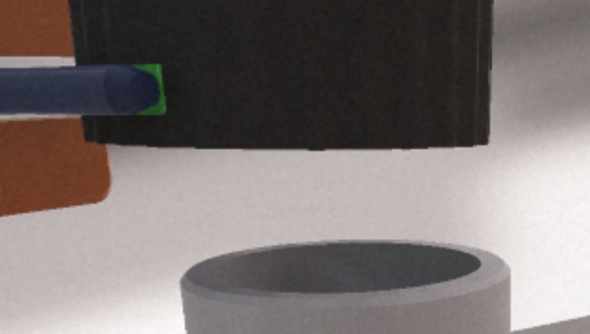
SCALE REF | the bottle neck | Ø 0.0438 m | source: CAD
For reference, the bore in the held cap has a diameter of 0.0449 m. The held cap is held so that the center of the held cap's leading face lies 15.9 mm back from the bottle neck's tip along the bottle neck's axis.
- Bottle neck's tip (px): [347, 264]
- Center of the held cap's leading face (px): [292, 140]
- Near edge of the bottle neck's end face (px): [353, 298]
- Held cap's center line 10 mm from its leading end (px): [289, 55]
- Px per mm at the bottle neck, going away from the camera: 1.4
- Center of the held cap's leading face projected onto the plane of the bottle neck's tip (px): [301, 266]
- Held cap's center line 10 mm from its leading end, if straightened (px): [286, 55]

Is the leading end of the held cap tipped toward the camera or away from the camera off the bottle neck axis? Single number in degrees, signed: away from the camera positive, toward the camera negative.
-1

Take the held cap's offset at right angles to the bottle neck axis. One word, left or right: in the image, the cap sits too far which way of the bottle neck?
left

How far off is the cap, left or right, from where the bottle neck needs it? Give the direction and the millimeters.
6 mm left

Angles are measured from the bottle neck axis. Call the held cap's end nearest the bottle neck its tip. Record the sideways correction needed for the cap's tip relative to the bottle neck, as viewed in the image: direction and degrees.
Right, 2°

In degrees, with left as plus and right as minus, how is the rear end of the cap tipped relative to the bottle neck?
-2°
